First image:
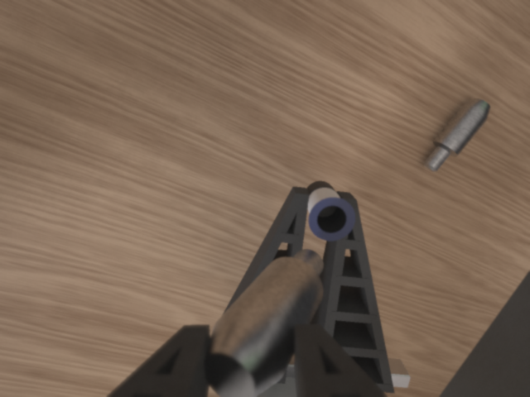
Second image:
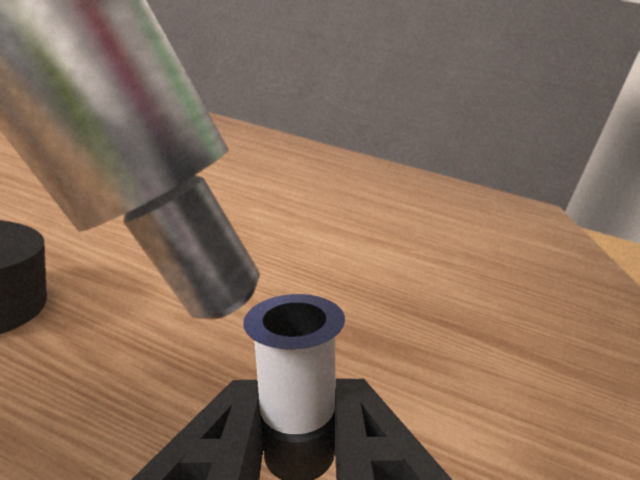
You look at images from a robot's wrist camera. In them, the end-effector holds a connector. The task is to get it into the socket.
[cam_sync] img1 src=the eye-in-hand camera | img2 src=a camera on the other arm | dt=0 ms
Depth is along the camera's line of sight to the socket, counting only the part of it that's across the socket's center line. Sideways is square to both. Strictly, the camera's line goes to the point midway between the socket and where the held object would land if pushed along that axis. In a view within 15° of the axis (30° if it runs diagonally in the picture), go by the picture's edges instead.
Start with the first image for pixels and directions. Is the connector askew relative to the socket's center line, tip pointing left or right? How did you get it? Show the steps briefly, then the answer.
Tip at (310, 261)
30 mm back along its center line: (265, 324)
If it were straight, that would be at (328, 333)
The difference has a component of 57.3 px left
At about 4.91 px/mm, that's 57.3 / 4.91 = 11.7 mm
Its back end leans asin(11.7 / 30) = 23° that way, so its tip points right
Final answer: right
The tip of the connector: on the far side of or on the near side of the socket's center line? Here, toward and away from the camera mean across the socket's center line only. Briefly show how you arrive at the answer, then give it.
The first image: tip at (310, 261), socket at (331, 219)
The second image: tip at (230, 300), socket at (294, 318)
Let g be the gap along the axis, d the offset away from the first image's camera, and s the offset to the right in the first image
s ≈ -10.0 mm
In the first image it looks 7.8 mm out along the axis: 0.4 g + 0.91 d + 0.11 s = 7.8
In the second image it looks 2.2 mm out along the axis: 0.85 g - 0.48 d + 0.21 s = 2.2
Solving: g = 8.5 mm, d = 6.1 mm
Final answer: far side
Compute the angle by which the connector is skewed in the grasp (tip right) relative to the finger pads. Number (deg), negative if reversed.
25
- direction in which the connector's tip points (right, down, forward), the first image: [0.42, -0.28, 0.86]
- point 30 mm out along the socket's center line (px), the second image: (285, 87)
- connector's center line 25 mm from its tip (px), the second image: (82, 73)
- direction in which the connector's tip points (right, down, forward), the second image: [0.42, 0.83, 0.37]
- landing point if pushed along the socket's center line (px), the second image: (237, 366)
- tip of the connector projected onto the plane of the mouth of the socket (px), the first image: (306, 247)
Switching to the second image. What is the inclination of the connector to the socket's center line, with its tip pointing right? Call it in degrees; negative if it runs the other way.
25
